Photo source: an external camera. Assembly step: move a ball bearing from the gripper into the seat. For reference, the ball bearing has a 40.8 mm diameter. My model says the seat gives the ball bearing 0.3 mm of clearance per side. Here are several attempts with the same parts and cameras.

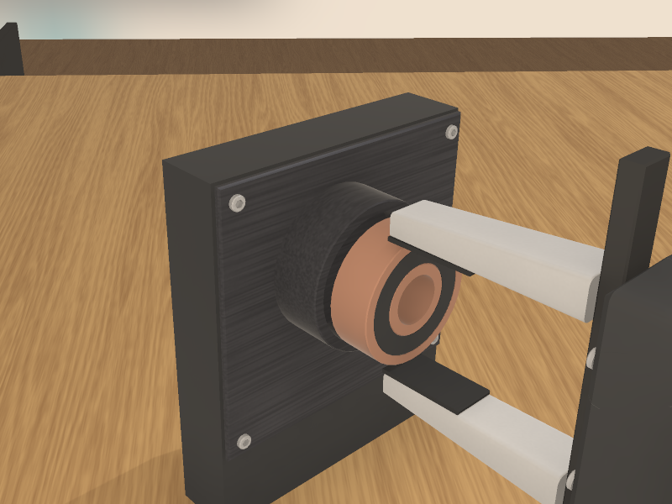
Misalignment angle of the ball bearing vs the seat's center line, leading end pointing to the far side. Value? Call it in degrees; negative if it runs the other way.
0
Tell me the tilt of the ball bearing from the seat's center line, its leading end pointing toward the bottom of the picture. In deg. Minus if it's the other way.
0
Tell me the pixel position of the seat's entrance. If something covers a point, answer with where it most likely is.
(375, 277)

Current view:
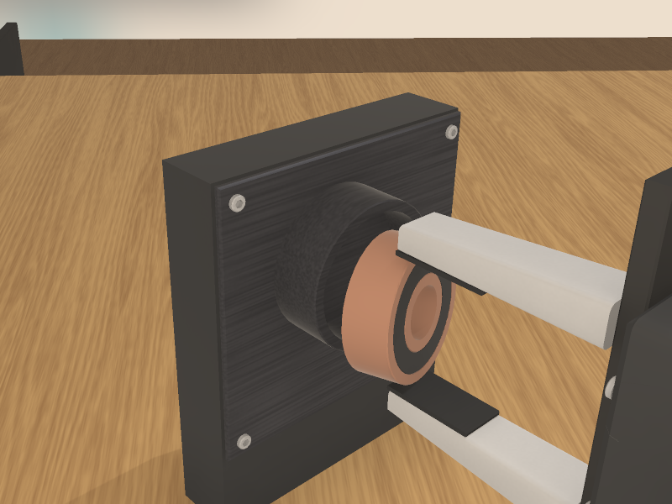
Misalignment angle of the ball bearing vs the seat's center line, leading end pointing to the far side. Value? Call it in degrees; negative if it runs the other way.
-9
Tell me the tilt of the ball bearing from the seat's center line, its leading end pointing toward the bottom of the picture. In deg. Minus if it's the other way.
12
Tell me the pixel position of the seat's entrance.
(375, 277)

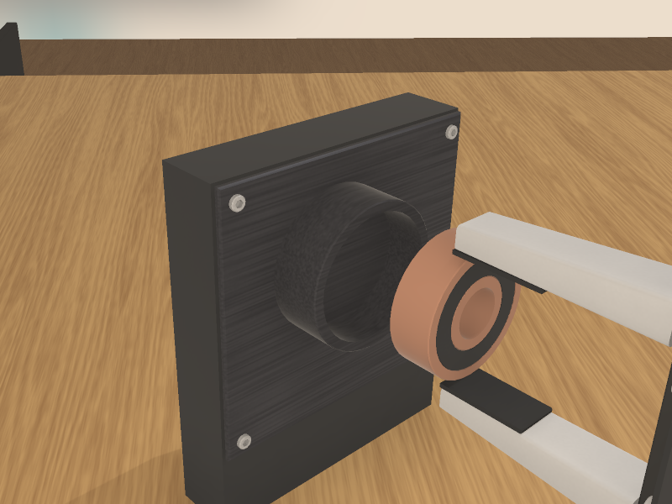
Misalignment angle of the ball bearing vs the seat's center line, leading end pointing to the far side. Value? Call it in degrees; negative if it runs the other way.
0
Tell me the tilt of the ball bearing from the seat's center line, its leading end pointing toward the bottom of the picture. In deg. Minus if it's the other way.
0
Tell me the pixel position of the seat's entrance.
(375, 277)
